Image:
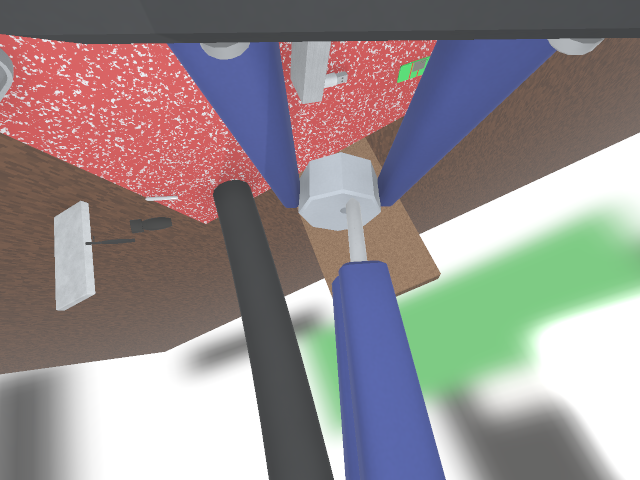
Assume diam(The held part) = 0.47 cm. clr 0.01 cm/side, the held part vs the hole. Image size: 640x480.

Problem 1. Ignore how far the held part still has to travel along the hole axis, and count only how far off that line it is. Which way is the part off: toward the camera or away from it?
Toward the camera, 9.5 mm.

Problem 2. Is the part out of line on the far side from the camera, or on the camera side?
On the camera side, 9.5 mm.

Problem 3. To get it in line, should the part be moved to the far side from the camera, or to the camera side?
To the far side from the camera, 9.5 mm.

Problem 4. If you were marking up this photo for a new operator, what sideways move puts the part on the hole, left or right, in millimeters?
Left, 2.0 mm

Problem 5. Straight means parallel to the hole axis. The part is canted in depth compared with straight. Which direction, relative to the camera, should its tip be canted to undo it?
Toward the camera

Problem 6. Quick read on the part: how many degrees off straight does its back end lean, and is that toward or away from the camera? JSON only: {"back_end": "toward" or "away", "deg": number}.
{"back_end": "toward", "deg": 13.3}
